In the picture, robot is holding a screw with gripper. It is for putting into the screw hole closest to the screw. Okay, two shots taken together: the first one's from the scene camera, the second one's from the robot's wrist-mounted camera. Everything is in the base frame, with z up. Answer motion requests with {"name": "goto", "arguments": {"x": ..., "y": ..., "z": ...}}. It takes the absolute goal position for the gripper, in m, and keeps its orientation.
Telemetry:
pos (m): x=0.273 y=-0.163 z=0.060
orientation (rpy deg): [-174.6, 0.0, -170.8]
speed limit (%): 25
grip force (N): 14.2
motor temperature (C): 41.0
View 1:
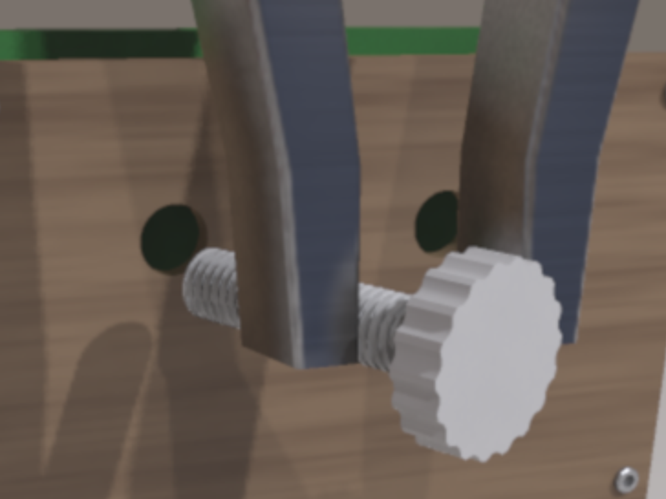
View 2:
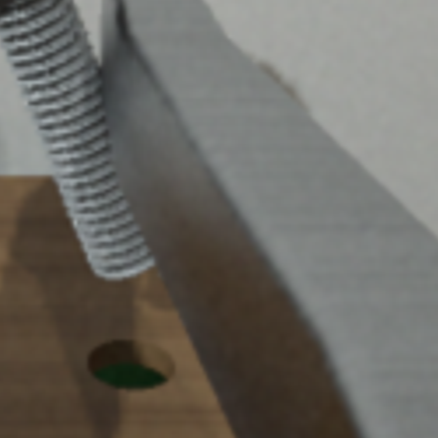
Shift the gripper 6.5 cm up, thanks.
{"name": "goto", "arguments": {"x": 0.273, "y": -0.163, "z": 0.125}}
